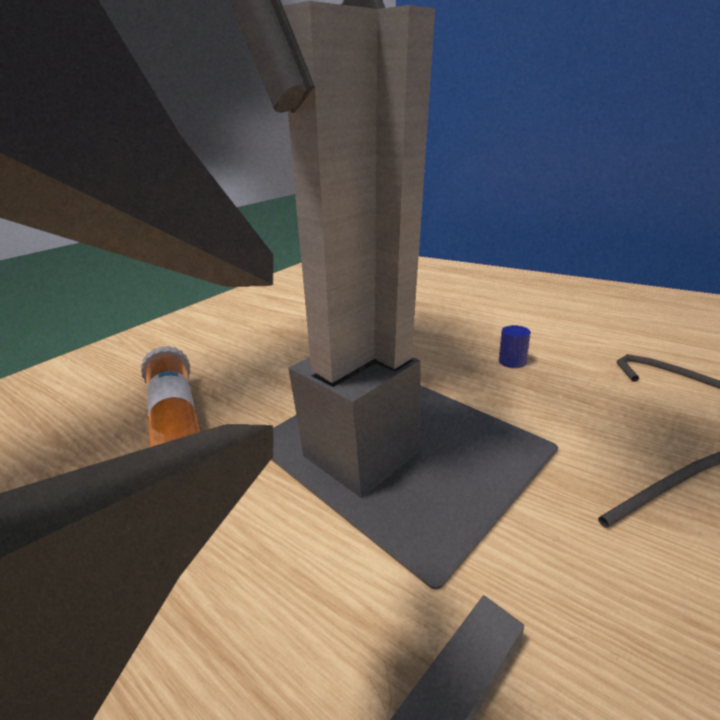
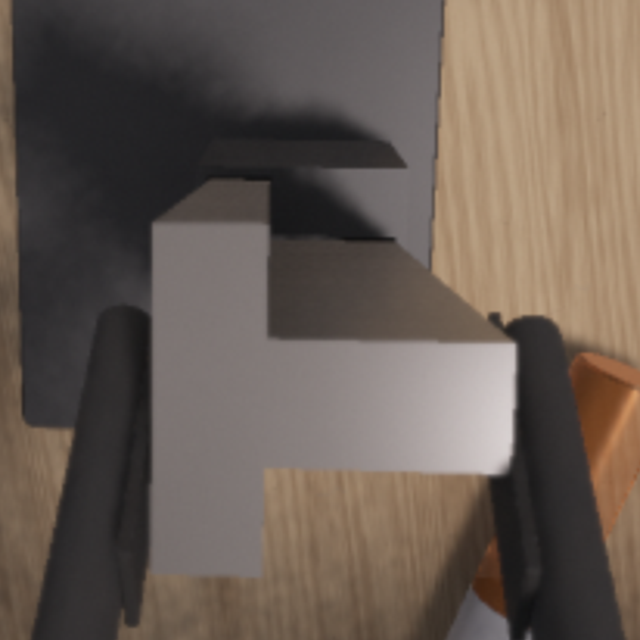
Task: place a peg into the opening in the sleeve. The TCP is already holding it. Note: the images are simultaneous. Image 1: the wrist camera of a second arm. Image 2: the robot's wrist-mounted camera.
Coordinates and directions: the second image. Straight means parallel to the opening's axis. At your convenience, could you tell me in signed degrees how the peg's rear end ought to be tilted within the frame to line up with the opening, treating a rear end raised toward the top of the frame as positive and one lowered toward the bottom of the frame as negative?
-6°
